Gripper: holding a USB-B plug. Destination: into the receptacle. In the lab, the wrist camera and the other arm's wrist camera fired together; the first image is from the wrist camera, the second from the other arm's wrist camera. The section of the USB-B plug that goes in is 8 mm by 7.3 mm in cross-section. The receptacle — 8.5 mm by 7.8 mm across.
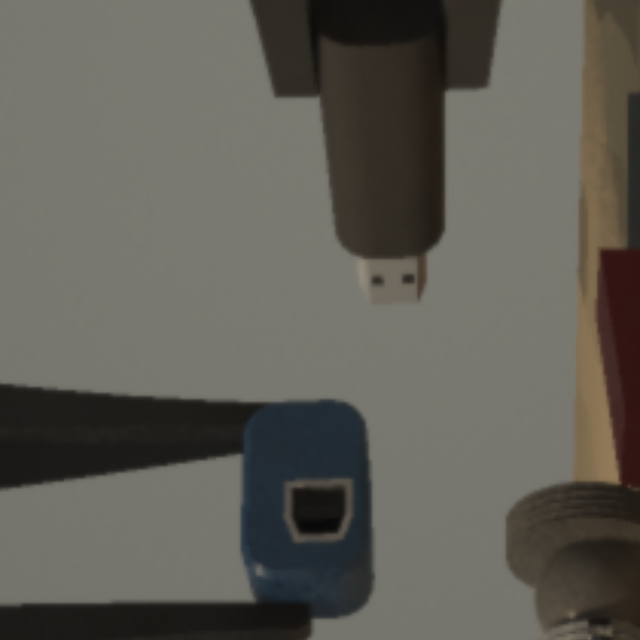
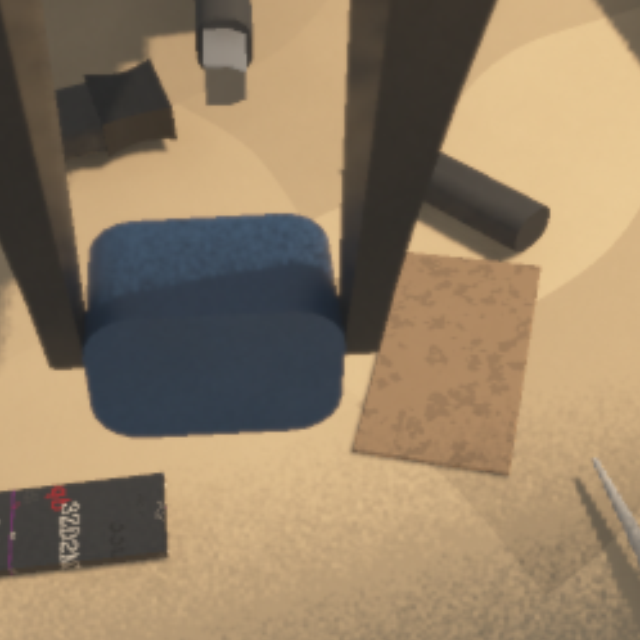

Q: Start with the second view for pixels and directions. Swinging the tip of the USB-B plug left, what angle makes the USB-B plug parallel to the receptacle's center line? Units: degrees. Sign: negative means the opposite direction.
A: -1
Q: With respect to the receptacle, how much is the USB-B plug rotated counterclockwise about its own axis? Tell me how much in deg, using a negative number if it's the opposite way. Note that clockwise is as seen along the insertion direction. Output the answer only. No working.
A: 0
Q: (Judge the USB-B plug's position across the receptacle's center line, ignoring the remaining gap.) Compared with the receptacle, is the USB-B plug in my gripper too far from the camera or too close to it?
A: It's too far from the camera.
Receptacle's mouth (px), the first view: [318, 510]
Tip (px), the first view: [393, 278]
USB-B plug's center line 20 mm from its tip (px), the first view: [387, 181]
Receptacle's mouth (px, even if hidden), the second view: [246, 284]
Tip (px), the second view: [226, 86]
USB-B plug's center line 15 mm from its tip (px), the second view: [224, 38]
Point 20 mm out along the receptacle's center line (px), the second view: [238, 186]
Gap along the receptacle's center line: 64.7 mm
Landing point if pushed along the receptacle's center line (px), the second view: [246, 356]
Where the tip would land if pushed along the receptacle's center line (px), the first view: [403, 505]
